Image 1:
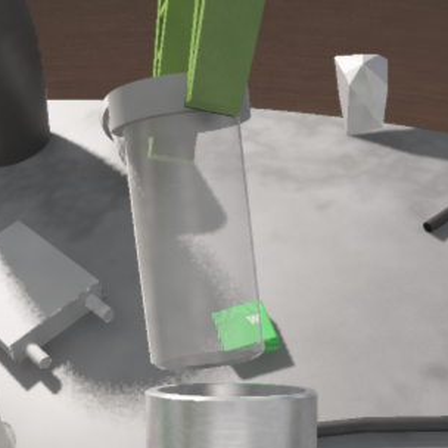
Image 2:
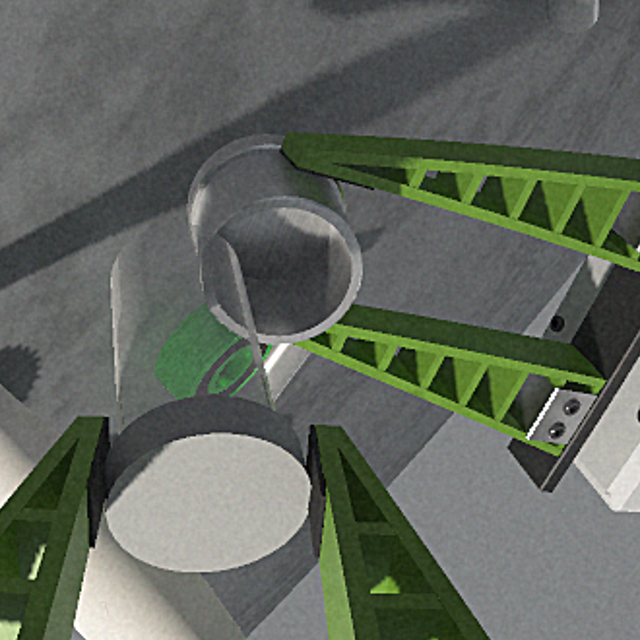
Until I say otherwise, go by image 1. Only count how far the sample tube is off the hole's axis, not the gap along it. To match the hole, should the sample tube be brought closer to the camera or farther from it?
Closer
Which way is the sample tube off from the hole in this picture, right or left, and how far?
Left, 4.4 mm
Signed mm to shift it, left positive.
-4.4 mm
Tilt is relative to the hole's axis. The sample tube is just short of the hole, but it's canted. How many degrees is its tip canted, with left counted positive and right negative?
-6.6°
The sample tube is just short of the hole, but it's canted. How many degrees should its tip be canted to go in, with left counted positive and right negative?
+6.6°
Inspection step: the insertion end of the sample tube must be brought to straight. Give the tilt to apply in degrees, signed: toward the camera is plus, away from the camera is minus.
6.4°
